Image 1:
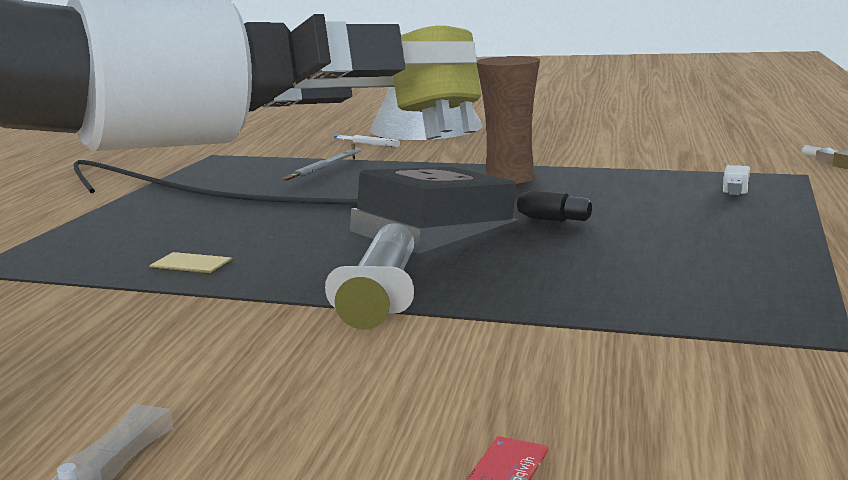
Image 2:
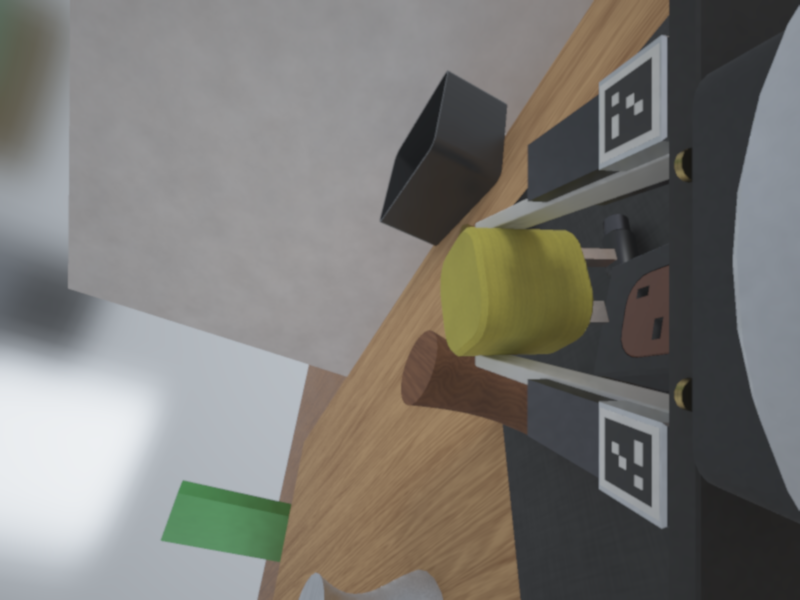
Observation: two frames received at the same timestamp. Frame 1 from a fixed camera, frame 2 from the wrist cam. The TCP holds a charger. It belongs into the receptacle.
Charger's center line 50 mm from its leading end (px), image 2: [473, 293]
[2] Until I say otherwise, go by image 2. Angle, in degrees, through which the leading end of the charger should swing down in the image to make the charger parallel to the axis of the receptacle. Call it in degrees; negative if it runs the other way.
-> 17
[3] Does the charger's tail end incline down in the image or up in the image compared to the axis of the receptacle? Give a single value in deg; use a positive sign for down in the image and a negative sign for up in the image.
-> 17
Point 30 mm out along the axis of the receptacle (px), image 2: [588, 283]
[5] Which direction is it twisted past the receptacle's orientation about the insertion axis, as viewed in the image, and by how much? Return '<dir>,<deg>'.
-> counterclockwise,10
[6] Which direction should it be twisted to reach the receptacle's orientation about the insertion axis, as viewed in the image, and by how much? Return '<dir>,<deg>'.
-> clockwise,10
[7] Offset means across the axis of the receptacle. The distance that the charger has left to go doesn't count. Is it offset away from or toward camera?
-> Away
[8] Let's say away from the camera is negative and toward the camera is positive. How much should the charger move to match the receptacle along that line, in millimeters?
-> +4.6 mm
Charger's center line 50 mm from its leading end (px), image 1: [431, 46]
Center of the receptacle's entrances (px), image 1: [434, 174]
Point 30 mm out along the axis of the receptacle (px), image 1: [439, 120]
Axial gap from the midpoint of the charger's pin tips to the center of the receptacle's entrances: 2.17 cm
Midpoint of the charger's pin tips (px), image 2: [599, 294]
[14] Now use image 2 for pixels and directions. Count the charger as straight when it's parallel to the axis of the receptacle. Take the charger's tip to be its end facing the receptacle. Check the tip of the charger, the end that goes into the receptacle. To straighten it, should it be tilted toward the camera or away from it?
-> Toward the camera
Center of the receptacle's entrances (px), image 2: [660, 309]
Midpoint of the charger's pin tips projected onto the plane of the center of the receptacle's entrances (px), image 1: [441, 174]
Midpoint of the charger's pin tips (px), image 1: [444, 135]
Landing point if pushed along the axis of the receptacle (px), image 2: [649, 312]
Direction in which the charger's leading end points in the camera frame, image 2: [0.98, 0.00, 0.21]
